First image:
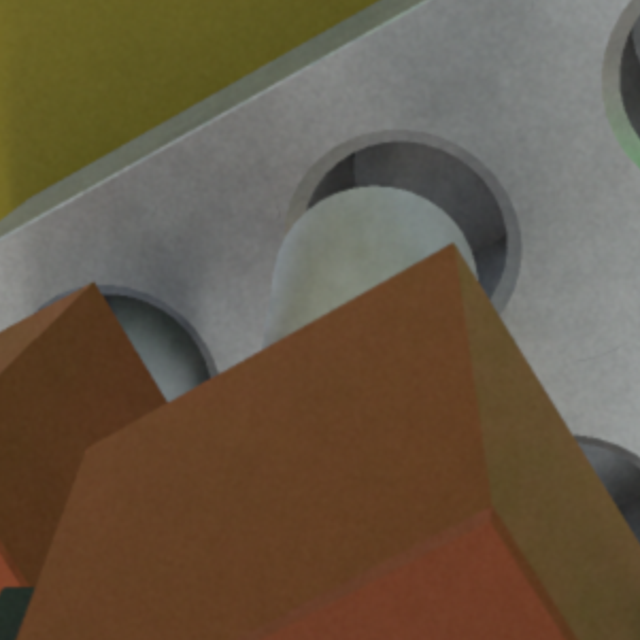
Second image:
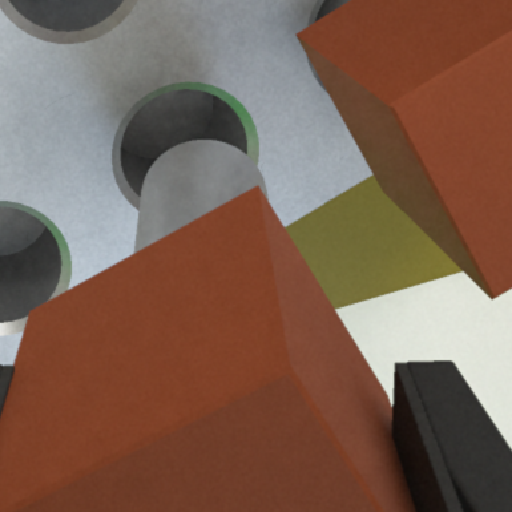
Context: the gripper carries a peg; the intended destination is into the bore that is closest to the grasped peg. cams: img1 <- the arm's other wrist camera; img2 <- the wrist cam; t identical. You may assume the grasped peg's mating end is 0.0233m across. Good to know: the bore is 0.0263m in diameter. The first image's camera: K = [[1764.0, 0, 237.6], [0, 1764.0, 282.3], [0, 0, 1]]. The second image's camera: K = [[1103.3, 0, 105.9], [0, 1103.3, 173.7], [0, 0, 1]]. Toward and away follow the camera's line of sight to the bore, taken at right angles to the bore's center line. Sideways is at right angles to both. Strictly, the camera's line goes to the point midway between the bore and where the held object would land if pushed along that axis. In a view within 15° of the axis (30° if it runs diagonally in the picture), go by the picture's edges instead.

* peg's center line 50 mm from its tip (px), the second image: (207, 315)
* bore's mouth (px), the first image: (400, 246)
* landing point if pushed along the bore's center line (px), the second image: (186, 164)

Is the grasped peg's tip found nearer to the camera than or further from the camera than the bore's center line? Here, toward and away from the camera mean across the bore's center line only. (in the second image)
further
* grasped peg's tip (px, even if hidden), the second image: (203, 195)

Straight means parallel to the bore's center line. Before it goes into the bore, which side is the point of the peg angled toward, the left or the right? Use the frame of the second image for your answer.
It's angled toward the right.

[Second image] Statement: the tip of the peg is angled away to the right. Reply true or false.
true
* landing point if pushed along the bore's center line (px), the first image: (400, 231)
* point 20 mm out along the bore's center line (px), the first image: (373, 297)

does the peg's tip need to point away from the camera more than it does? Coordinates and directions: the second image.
no
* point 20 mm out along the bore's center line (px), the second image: (204, 188)
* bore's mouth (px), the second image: (185, 154)
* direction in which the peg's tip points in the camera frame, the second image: [0.07, -0.32, 0.94]
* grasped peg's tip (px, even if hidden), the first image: (374, 278)
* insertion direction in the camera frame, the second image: [-0.11, -0.32, 0.94]
